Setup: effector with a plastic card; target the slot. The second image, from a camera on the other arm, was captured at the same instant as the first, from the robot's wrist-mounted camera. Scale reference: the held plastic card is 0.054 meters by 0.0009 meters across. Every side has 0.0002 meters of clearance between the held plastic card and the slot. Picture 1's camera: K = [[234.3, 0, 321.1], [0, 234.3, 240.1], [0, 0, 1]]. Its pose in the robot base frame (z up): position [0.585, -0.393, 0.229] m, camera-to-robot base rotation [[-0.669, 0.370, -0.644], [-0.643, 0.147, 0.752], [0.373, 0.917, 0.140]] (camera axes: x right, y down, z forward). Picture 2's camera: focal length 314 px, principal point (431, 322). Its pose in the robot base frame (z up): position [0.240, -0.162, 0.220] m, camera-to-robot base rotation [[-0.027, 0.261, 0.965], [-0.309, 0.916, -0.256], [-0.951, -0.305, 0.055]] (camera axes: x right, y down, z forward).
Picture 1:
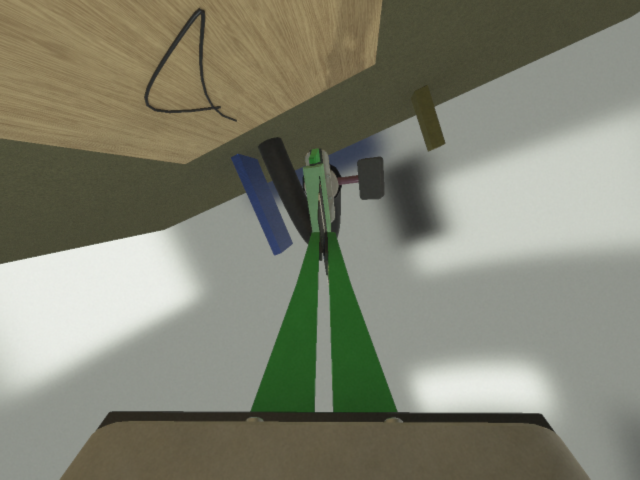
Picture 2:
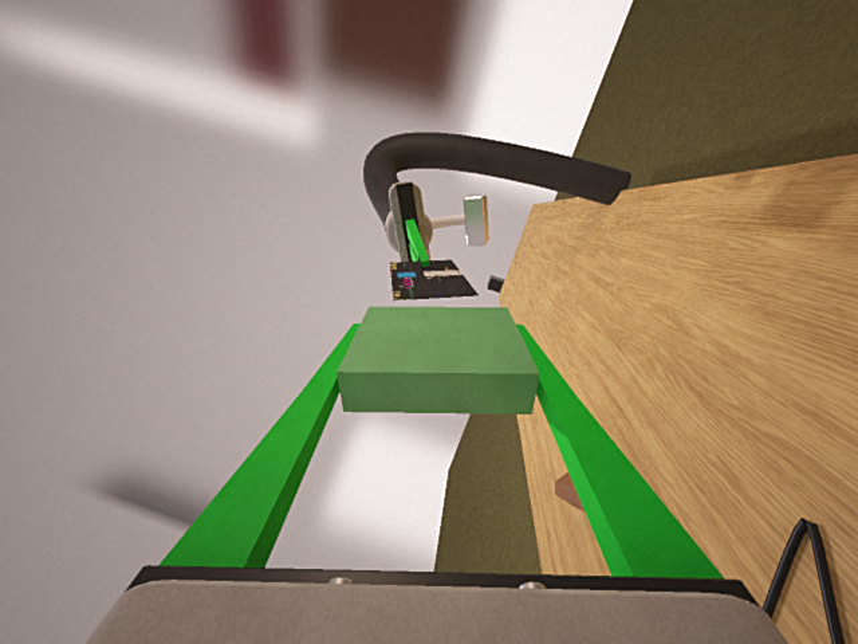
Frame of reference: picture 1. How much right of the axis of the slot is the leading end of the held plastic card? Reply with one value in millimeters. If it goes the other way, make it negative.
1.1
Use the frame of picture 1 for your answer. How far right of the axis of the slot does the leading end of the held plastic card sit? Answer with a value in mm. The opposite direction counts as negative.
1.1
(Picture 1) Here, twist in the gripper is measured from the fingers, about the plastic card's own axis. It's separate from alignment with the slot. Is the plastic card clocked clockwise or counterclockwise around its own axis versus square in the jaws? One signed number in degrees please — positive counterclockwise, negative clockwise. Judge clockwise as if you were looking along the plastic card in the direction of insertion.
7
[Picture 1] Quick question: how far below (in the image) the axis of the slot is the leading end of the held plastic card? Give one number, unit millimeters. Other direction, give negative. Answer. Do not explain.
1.8
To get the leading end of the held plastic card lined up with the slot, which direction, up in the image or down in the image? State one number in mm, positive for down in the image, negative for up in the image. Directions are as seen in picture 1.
-1.8
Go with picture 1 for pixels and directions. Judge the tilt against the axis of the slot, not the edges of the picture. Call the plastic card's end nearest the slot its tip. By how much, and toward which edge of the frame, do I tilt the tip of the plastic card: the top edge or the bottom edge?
9° toward the bottom edge
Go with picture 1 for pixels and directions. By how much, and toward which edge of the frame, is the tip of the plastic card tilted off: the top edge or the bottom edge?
9° toward the top edge
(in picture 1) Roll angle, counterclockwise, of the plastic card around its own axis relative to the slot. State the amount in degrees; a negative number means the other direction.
0
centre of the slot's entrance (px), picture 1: (322, 202)
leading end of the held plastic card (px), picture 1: (323, 208)
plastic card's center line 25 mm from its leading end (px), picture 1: (323, 218)
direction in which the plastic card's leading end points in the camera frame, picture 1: [0.01, -0.48, 0.88]
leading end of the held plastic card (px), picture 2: (436, 297)
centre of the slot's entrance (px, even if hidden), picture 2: (439, 312)
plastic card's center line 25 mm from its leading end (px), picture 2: (430, 284)
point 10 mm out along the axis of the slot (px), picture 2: (439, 305)
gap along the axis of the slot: 20.3 mm
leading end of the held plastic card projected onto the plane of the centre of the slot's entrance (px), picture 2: (436, 311)
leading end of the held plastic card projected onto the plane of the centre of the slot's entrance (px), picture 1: (323, 204)
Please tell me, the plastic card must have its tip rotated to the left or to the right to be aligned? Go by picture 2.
To the left.
